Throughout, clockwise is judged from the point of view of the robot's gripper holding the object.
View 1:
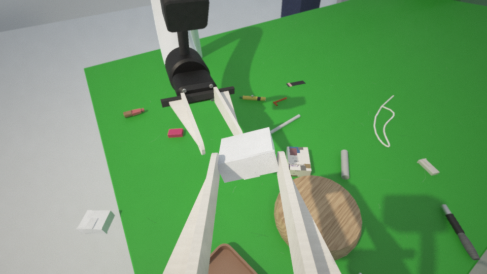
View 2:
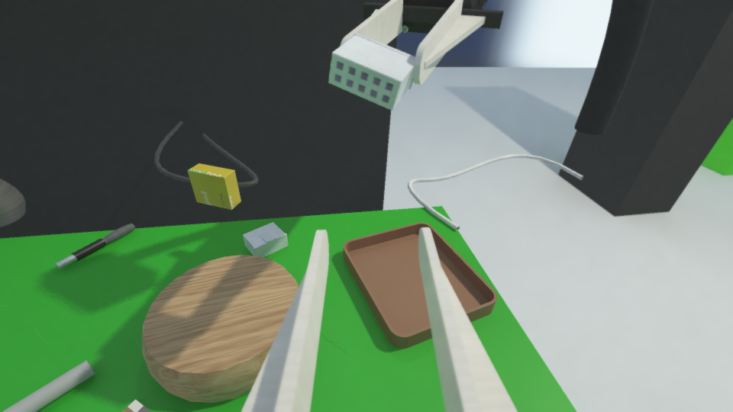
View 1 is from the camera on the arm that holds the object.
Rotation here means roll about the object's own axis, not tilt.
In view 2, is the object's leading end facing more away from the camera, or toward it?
toward
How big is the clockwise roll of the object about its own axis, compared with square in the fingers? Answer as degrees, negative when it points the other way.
-15.1
